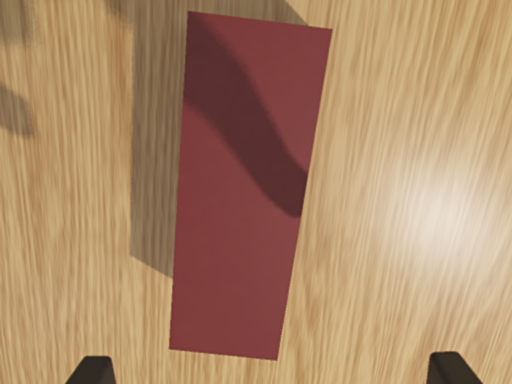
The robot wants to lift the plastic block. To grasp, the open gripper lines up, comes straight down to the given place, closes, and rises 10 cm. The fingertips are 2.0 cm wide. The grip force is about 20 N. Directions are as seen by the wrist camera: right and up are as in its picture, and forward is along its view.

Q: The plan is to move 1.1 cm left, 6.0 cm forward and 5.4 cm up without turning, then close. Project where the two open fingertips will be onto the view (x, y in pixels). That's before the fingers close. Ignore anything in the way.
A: (136, 204) and (349, 199)

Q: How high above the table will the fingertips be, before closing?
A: 5.4 cm

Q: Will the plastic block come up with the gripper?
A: Yes

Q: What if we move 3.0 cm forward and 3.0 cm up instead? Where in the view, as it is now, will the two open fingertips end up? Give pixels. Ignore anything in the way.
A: (142, 269) and (394, 264)

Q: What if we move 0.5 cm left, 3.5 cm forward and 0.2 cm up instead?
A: (132, 336) and (378, 333)

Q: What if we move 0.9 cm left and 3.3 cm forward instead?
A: (120, 342) and (368, 339)

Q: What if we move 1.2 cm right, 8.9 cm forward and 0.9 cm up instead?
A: (195, 288) and (381, 285)
